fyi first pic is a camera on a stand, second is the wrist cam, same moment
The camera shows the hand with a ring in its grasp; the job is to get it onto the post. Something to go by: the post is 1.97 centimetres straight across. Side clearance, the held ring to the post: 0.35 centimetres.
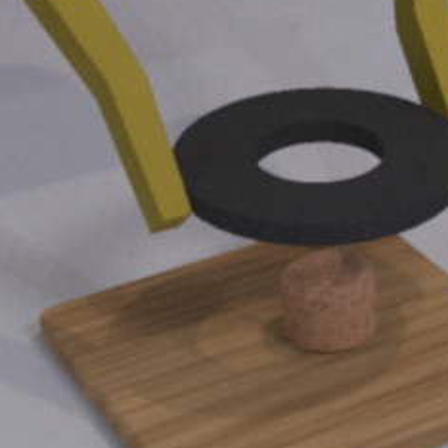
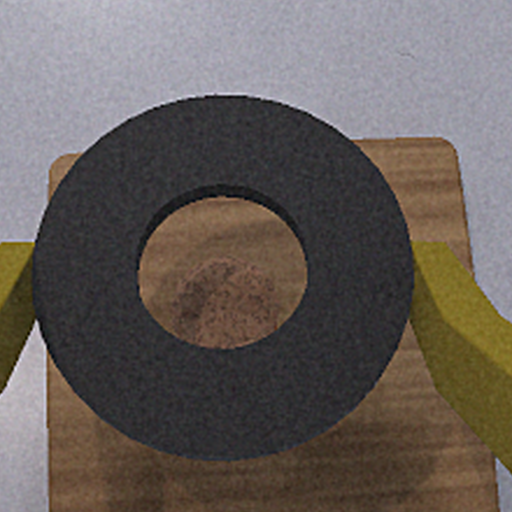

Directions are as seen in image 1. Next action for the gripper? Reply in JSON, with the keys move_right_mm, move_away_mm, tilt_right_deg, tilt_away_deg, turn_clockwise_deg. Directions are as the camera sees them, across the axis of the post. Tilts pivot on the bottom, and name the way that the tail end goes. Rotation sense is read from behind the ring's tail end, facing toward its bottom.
{"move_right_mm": 0.5, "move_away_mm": -1.0, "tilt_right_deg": -1, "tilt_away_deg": 1, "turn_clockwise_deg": 0}
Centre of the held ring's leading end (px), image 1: (319, 172)
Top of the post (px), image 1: (327, 268)
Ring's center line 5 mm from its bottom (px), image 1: (318, 150)
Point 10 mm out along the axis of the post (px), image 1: (324, 226)
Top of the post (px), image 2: (224, 305)
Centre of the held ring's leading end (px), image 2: (222, 274)
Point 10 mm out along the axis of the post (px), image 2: (223, 289)
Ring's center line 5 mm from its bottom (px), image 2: (221, 264)
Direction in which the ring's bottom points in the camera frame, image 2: [0.02, 0.33, 0.94]
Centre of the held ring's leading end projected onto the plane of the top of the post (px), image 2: (224, 311)
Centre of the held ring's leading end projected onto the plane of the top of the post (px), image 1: (324, 266)
